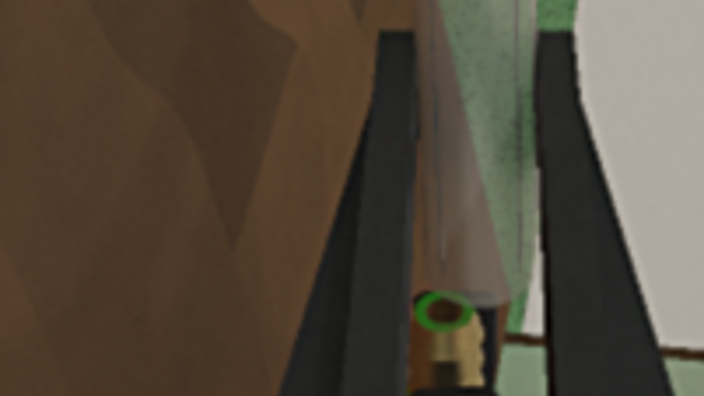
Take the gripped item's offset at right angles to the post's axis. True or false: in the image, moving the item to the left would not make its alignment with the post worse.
True
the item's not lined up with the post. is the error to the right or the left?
to the right
